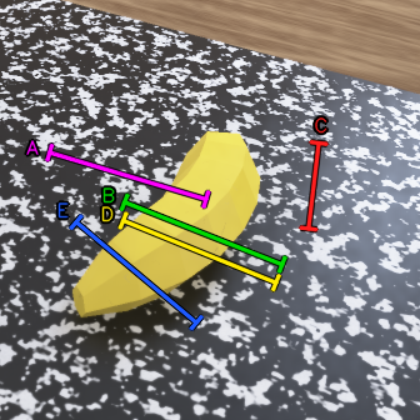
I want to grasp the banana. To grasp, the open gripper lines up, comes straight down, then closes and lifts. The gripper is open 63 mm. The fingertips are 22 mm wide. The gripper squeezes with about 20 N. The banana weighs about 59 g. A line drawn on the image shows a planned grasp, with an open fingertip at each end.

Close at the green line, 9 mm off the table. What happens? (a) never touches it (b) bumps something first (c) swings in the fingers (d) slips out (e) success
e
